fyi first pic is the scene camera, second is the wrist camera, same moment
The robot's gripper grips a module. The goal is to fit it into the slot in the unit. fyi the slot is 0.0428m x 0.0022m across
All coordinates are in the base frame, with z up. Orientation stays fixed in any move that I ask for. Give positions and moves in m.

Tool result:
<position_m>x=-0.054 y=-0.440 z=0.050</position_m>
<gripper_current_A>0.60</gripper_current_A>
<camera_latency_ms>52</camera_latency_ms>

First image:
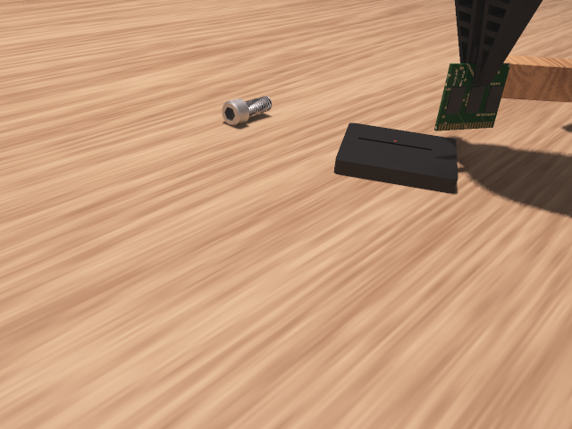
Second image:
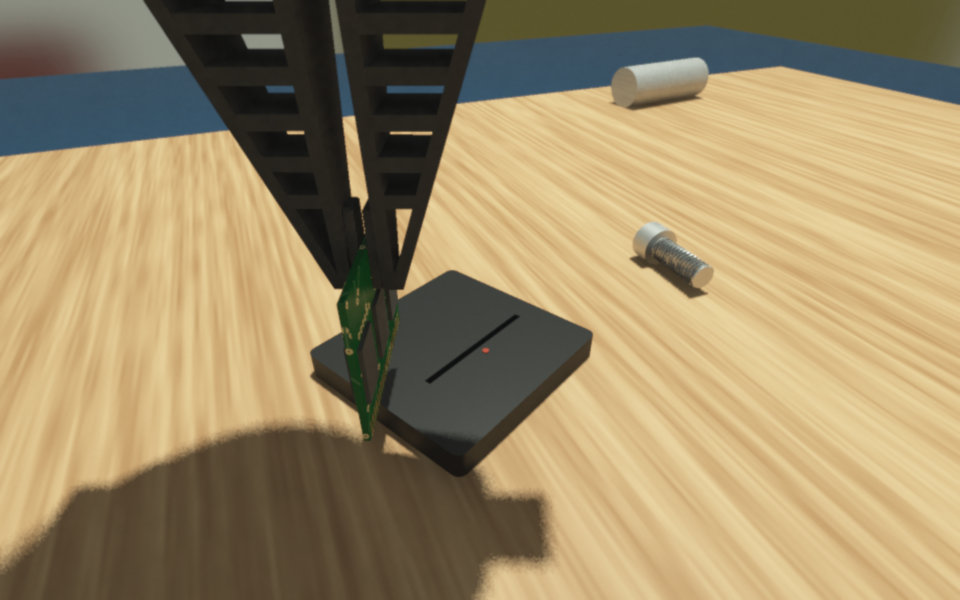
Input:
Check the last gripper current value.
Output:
0.60 A
